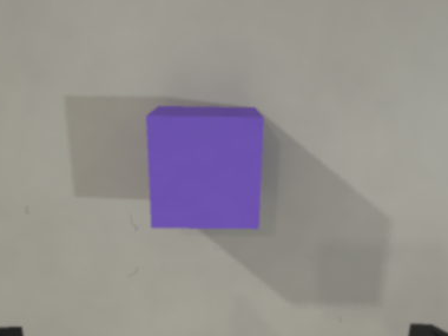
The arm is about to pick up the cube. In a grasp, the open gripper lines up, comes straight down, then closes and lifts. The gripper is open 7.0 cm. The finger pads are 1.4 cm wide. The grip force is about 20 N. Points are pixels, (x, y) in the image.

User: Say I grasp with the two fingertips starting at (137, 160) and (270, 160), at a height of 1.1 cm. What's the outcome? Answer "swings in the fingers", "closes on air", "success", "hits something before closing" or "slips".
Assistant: success
